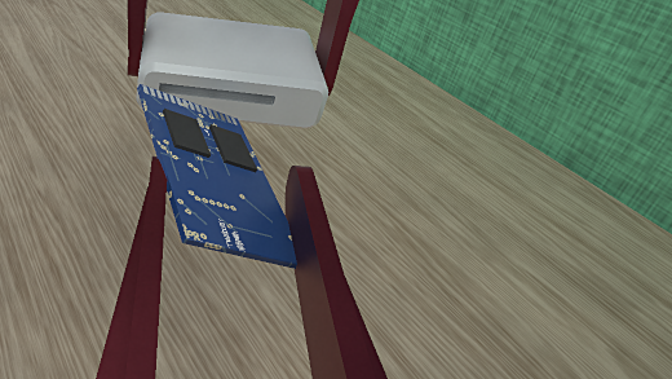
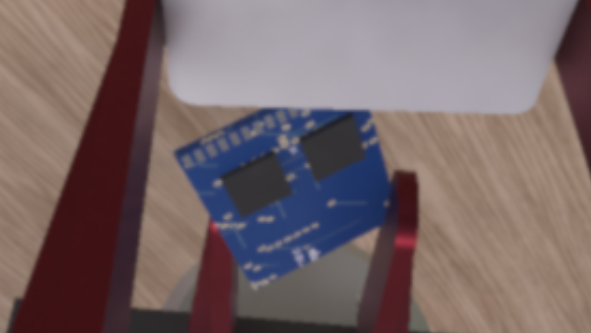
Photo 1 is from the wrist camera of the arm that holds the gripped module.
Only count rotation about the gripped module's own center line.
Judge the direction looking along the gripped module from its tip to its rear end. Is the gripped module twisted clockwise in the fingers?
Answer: No
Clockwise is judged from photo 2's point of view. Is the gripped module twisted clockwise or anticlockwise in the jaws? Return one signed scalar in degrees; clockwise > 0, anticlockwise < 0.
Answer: -26
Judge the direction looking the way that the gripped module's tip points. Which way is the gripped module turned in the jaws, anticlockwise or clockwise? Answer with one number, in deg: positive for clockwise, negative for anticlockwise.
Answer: 26
